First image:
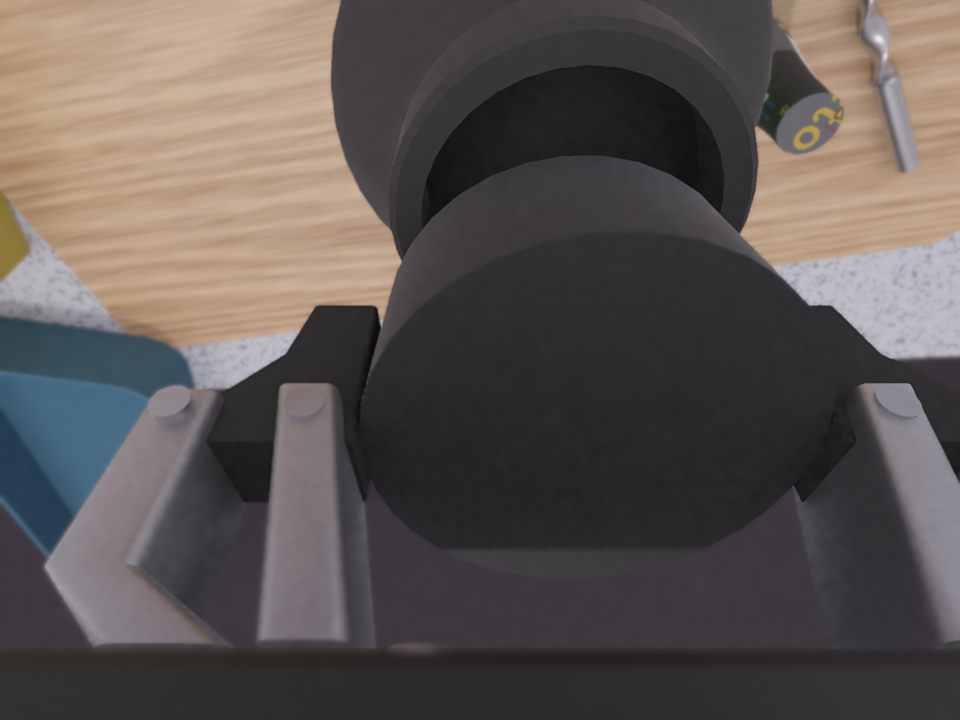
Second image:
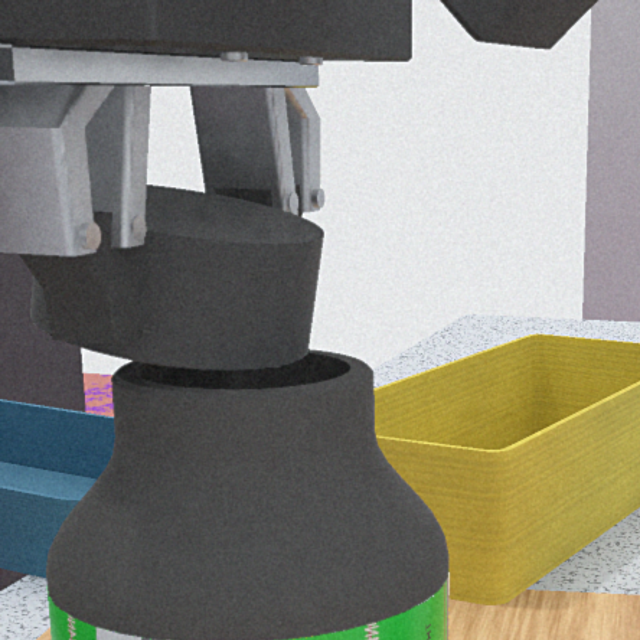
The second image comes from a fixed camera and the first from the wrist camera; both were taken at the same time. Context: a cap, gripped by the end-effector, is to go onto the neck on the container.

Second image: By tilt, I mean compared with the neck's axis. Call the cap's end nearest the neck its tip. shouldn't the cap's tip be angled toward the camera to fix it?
yes

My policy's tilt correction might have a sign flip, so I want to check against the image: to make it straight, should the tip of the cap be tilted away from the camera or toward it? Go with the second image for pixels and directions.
The tip should be tilted toward the camera.
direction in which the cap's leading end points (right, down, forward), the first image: [0.00, -0.59, 0.81]
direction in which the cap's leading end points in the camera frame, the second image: [-0.18, 0.93, 0.33]
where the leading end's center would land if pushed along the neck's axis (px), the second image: (174, 363)
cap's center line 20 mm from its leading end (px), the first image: (583, 421)
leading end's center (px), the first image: (563, 335)

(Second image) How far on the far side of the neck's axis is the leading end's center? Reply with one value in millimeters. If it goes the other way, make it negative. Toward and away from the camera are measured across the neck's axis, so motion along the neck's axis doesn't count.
7.2

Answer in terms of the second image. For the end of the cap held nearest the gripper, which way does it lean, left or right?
right

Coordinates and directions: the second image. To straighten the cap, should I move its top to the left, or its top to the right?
Top to the left
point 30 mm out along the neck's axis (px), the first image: (601, 377)
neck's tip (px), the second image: (244, 368)
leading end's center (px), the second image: (173, 330)
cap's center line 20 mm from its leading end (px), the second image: (182, 235)
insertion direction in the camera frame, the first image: [0.00, -0.72, 0.69]
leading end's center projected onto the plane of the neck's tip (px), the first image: (558, 307)
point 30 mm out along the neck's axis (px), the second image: (238, 219)
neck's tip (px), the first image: (568, 226)
